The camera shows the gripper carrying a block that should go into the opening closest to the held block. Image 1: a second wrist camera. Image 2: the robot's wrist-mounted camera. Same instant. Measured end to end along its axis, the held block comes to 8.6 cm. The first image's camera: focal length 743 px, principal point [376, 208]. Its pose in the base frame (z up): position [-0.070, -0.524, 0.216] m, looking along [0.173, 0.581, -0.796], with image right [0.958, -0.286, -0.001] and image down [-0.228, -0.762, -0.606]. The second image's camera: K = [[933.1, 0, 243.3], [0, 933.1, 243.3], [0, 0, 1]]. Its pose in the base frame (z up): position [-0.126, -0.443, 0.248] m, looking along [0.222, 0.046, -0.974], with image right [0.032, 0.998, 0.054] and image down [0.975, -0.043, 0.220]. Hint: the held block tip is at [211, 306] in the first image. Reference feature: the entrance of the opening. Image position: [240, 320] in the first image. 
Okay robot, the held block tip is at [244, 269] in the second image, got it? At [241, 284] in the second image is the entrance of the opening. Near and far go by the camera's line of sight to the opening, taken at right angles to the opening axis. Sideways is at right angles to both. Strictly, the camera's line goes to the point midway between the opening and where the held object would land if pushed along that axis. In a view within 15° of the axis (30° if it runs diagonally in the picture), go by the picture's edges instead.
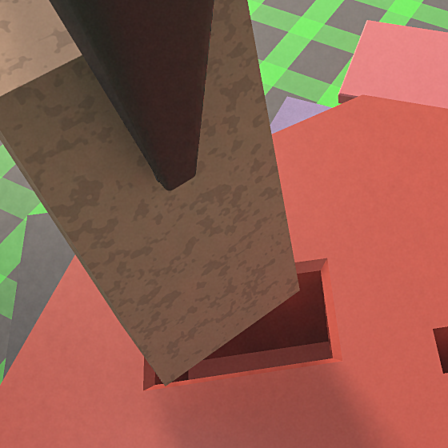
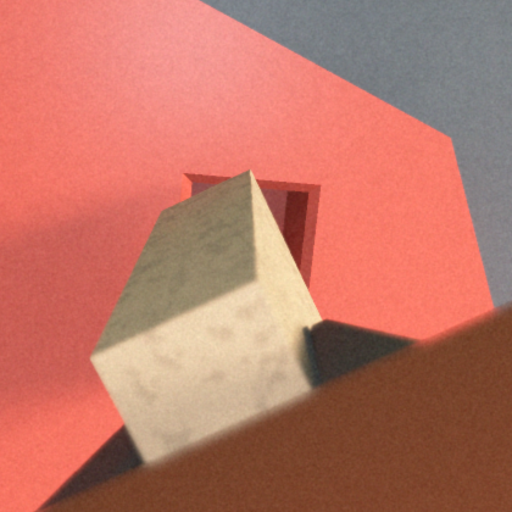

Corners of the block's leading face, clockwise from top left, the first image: [120, 323], [251, 235], [299, 290], [165, 386]
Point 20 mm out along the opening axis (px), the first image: [226, 274]
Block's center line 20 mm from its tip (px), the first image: [192, 260]
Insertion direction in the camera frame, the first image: [0.00, 0.61, 0.80]
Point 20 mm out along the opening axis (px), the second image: [247, 313]
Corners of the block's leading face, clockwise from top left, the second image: [161, 210], [250, 168], [325, 327], [239, 366]
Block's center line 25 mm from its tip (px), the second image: [245, 305]
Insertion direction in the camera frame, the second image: [-0.05, -0.22, 0.97]
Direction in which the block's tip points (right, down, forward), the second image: [0.00, -0.21, 0.98]
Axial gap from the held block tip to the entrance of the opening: 8.6 mm
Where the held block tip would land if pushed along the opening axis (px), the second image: [242, 259]
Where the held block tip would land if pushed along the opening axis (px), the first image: [217, 325]
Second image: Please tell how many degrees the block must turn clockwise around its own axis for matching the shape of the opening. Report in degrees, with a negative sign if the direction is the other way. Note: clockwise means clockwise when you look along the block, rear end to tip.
31
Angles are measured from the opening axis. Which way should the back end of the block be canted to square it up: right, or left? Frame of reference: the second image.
It should be canted right.
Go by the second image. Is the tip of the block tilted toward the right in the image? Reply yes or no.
yes
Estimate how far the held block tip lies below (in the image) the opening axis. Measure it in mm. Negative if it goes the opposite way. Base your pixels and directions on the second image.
-5.3
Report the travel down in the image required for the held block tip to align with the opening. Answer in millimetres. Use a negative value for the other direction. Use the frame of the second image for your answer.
5.3
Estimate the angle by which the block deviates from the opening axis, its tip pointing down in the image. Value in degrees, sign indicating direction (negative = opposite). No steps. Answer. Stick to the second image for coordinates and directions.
1
